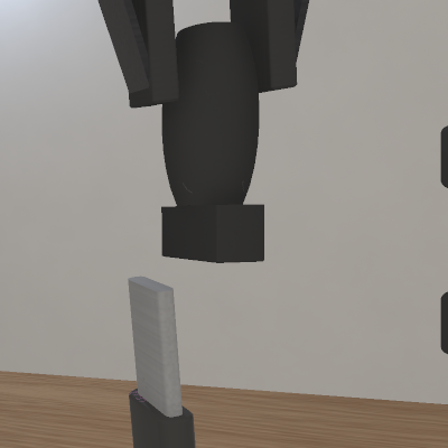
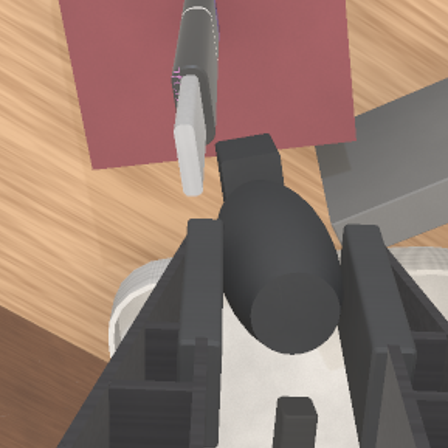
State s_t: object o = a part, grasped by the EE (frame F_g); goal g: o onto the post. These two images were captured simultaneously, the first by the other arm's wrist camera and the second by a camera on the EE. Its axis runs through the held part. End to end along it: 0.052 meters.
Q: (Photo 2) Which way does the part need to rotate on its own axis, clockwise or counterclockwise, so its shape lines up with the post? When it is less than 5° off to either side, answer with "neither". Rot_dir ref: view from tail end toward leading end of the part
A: neither

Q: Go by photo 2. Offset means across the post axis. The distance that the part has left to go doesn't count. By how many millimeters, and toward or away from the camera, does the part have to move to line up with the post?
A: 4.2 mm toward the camera.

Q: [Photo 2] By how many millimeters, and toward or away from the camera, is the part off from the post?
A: 4.2 mm away from the camera.

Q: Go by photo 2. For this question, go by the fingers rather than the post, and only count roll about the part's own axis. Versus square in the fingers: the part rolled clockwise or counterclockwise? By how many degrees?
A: counterclockwise, 10°

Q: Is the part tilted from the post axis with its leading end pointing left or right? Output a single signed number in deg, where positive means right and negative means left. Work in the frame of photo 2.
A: -6

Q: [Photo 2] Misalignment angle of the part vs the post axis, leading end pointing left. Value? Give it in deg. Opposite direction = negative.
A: 6

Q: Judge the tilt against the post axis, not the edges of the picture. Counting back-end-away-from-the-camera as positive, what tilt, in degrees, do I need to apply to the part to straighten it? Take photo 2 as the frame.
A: 6 degrees

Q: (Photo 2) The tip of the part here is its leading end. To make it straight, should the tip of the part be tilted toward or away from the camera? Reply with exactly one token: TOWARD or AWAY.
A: TOWARD
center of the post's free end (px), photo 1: [149, 283]
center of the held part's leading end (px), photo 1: [209, 258]
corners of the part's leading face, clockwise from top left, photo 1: [160, 256], [202, 255], [266, 261], [217, 263]
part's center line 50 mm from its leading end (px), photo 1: [209, 40]
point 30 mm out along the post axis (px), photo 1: [139, 157]
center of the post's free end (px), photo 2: [188, 161]
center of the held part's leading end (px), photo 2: [249, 191]
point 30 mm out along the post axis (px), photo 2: [181, 232]
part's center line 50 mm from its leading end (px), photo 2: [293, 307]
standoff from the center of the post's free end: 5.0 mm
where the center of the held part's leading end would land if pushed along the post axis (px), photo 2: [249, 180]
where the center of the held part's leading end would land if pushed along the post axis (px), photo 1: [210, 279]

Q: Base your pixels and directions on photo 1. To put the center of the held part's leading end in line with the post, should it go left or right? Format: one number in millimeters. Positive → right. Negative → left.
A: -13.9
